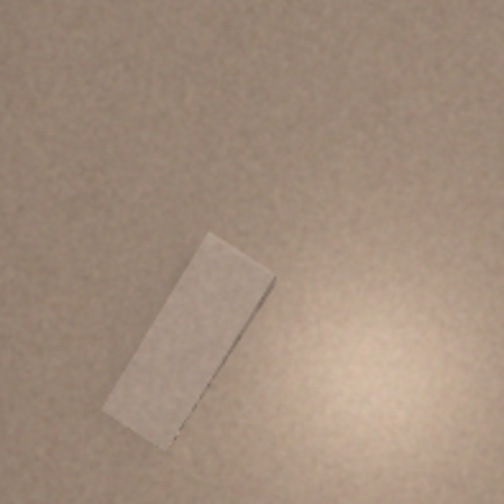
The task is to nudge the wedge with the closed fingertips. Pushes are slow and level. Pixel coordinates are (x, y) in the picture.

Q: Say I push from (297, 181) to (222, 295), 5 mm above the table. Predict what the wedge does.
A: It slides along with almost no turn.

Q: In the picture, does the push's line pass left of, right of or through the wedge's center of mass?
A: Through it

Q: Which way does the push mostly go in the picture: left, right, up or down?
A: down
